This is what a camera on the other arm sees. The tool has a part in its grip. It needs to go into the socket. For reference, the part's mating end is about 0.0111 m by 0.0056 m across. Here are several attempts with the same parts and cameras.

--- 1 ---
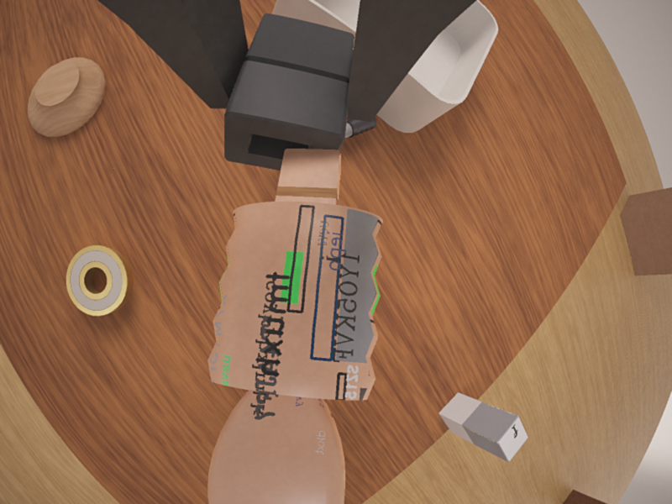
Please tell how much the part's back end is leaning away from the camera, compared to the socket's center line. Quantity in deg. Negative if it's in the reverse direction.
-2

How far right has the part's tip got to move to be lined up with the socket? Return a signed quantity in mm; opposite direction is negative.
-7.3

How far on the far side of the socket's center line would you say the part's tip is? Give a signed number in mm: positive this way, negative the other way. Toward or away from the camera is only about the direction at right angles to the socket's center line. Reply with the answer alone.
+0.3

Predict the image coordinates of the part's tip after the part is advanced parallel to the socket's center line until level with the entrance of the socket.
(314, 155)

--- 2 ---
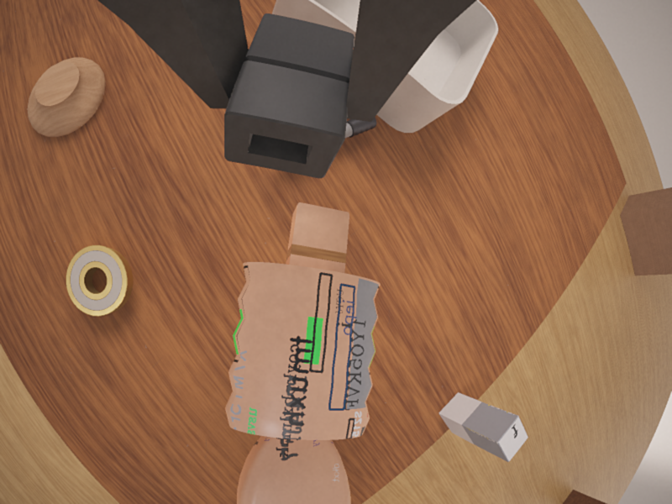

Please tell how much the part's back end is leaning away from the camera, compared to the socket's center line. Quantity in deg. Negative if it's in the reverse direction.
+1

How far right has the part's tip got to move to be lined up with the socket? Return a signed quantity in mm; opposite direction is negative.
-10.6

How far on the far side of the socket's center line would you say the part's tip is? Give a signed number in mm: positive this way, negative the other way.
+7.6

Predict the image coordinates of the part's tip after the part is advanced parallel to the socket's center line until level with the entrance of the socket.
(325, 175)

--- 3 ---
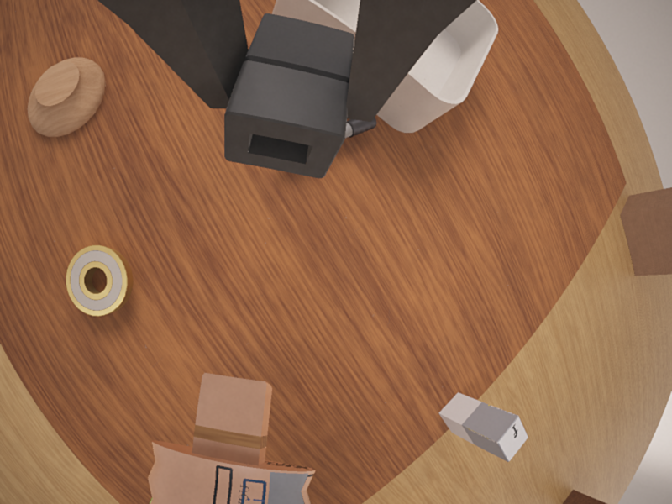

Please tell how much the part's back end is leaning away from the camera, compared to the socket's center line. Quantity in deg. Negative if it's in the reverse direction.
-11

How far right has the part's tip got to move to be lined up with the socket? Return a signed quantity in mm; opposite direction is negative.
+1.0

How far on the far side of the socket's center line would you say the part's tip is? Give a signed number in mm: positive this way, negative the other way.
+1.3

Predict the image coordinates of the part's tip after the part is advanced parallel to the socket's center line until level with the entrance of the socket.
(273, 151)

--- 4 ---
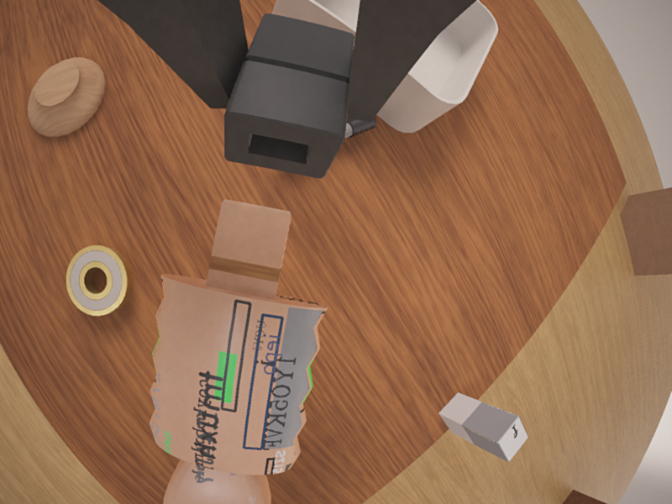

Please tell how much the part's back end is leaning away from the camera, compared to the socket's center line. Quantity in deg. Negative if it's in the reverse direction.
+17

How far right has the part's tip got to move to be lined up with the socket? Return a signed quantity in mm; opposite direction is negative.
+1.7

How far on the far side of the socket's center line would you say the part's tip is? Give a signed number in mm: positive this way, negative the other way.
-7.0

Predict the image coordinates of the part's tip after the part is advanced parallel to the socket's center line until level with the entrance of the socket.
(275, 127)

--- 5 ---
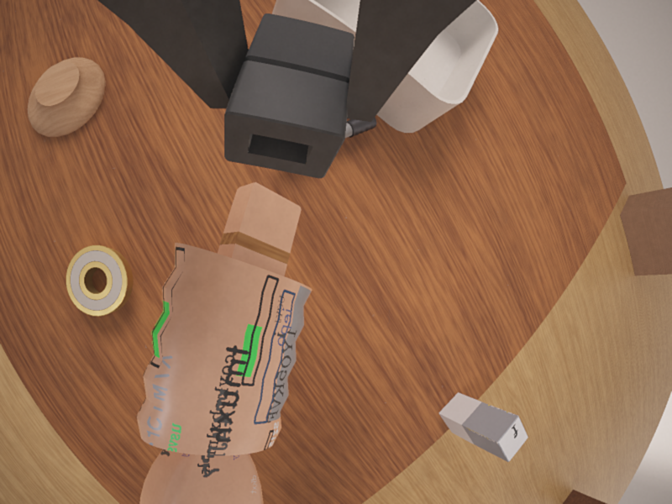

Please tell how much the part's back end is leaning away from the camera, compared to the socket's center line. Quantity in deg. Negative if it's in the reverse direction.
+6

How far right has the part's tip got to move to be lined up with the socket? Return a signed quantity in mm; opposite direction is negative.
-0.1

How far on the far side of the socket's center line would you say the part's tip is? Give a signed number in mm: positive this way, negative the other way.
-1.9

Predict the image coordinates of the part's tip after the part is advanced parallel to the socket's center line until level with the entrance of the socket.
(280, 144)

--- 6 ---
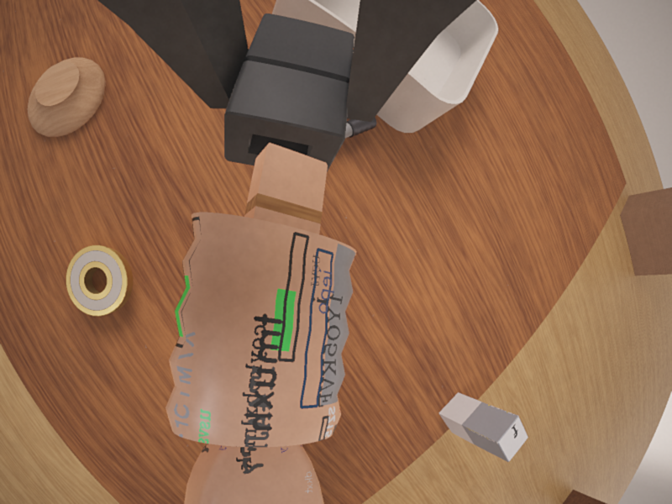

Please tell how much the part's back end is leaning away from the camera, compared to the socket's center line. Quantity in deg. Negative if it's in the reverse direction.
+5

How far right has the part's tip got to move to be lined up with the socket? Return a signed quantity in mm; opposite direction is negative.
-2.7

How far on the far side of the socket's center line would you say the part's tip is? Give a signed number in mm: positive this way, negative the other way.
-8.5

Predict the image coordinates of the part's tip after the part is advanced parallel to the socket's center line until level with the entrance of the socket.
(297, 126)

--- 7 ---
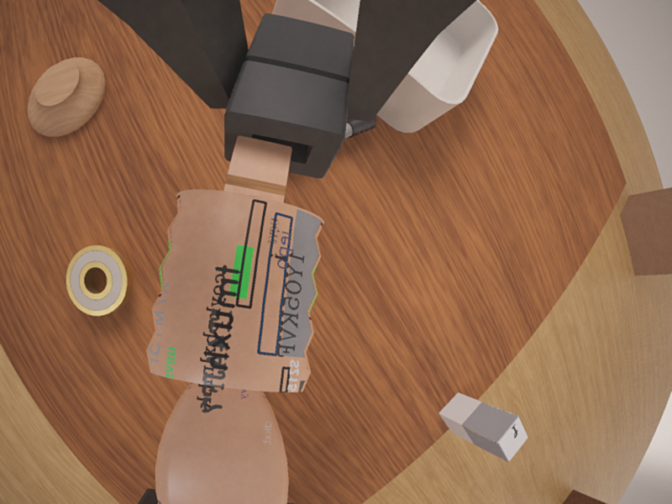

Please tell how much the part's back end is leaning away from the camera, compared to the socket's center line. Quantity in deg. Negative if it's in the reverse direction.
0

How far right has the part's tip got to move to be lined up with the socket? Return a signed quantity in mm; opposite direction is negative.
+3.3

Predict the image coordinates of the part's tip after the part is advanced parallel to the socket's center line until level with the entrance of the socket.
(263, 147)
